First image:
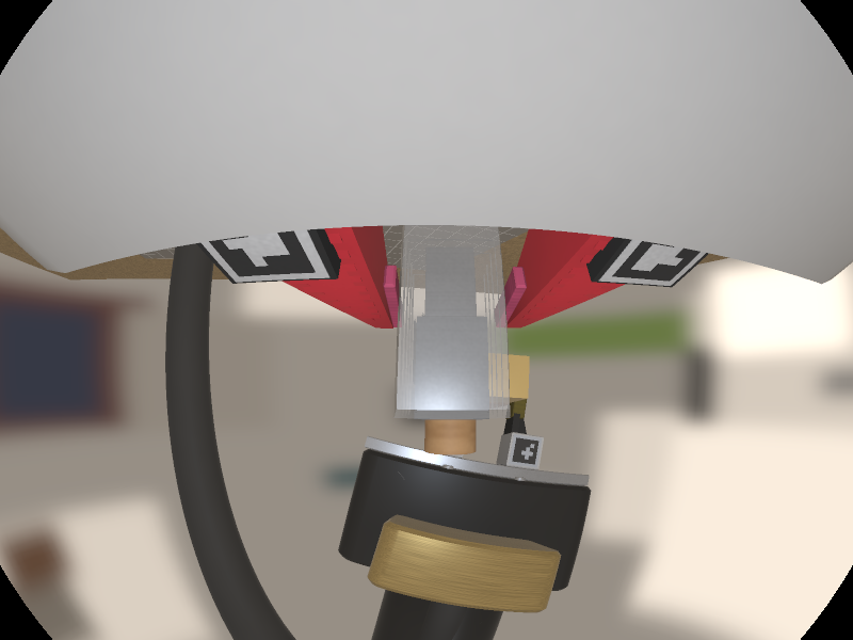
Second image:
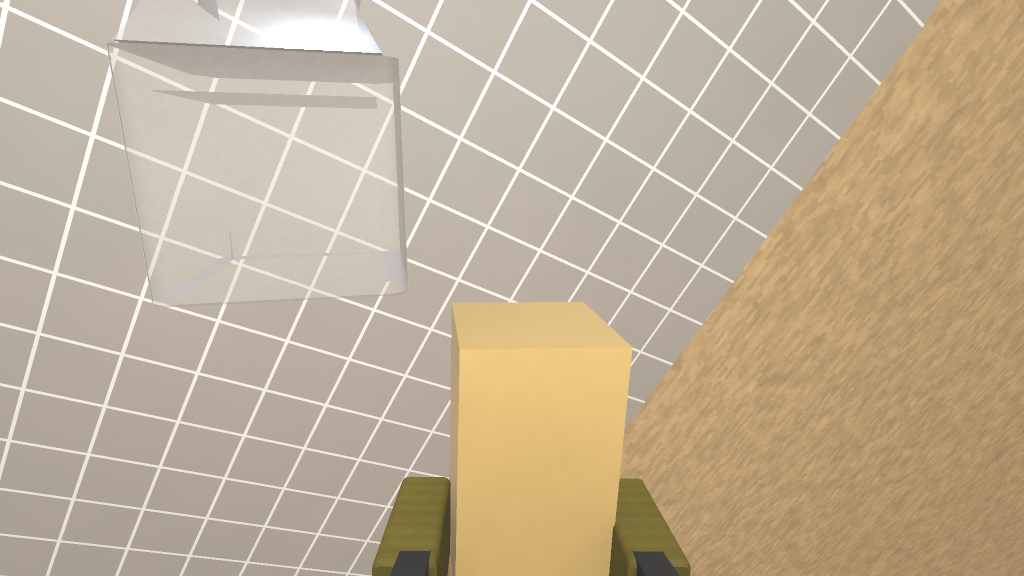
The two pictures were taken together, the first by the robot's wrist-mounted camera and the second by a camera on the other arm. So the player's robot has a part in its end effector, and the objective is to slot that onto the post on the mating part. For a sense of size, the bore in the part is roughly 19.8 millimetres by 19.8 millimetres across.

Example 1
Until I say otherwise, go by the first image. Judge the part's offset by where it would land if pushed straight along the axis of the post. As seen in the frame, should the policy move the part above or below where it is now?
Below

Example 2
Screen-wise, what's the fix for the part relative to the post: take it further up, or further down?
Take it further down on the screen.

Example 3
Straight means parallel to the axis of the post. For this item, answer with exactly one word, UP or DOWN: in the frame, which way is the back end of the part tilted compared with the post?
DOWN

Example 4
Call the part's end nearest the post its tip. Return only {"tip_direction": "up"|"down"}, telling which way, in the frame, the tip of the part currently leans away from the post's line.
{"tip_direction": "up"}

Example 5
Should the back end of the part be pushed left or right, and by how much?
Right, 2°

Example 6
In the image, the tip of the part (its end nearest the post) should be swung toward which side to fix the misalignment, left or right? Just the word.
left

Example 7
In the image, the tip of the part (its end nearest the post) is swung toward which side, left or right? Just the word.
right

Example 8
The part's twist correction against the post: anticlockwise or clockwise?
The twist correction is clockwise.

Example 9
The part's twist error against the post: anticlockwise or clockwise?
The twist error is anticlockwise.

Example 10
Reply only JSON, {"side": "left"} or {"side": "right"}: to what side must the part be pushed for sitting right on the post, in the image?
{"side": "right"}

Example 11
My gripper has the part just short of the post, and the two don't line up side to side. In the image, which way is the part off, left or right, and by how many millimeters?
Left, 27.7 mm

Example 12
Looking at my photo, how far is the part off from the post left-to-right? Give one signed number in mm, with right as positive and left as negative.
-27.7 mm
